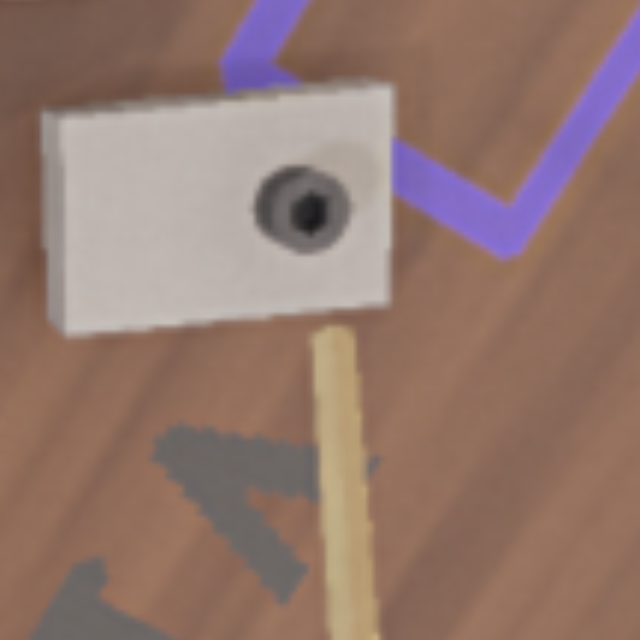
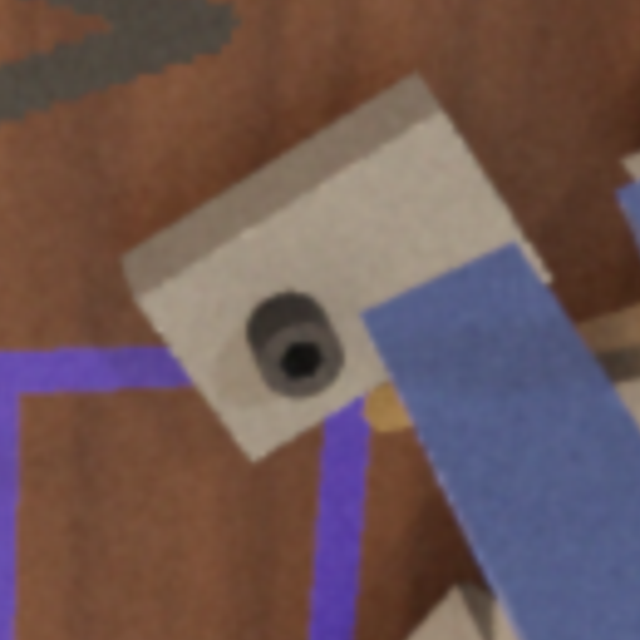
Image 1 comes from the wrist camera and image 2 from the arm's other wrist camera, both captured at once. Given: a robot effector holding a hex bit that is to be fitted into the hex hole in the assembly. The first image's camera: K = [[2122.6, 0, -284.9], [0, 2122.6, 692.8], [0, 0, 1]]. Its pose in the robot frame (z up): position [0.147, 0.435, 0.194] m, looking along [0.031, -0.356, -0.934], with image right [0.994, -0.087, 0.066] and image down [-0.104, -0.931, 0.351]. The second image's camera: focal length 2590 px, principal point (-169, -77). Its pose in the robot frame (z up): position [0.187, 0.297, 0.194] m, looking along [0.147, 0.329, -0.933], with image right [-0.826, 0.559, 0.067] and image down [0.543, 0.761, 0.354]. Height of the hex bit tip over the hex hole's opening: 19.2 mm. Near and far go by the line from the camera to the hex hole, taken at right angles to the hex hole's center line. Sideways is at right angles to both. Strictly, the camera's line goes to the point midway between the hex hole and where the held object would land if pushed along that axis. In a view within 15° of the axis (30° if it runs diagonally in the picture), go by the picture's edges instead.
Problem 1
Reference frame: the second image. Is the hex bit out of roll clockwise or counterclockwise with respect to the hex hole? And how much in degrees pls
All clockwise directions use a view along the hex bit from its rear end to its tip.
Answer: Unclear from this view: somewhere between 14.0° clockwise and 17.0° counterclockwise. A closer look or another angle would help.
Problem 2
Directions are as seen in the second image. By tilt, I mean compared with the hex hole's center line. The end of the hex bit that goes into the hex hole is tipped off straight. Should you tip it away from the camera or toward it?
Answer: toward
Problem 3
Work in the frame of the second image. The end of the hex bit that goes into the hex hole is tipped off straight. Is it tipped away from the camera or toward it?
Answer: away
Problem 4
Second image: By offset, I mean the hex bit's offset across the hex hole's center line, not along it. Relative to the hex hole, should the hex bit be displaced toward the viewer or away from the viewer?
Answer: Away from the viewer
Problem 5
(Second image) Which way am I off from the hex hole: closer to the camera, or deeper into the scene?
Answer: Closer to the camera.
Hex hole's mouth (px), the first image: (311, 213)
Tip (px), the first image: (333, 339)
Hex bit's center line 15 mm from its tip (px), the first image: (344, 491)
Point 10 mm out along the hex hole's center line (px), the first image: (355, 232)
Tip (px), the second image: (384, 408)
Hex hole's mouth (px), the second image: (302, 361)
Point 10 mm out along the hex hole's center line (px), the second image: (334, 433)
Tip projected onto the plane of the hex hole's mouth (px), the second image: (316, 272)
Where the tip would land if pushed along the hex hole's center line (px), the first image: (253, 293)
